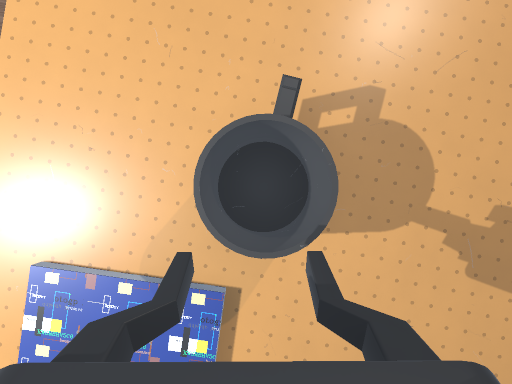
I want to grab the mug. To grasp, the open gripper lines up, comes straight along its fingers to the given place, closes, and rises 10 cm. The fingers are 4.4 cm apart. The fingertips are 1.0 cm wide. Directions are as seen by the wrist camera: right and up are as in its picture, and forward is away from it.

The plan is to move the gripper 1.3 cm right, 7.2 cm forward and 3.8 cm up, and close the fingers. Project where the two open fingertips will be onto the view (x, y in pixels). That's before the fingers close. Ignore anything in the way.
[238, 175] and [308, 175]

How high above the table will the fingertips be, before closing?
5.5 cm

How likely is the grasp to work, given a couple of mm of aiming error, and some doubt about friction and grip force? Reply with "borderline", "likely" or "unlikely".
unlikely

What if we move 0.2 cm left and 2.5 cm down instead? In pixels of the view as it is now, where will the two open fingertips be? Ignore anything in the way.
[188, 325] and [301, 325]

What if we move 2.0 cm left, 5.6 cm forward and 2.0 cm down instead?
[179, 274] and [256, 273]

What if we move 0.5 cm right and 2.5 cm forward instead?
[214, 249] and [307, 249]

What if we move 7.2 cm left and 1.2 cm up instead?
[8, 231] and [121, 230]
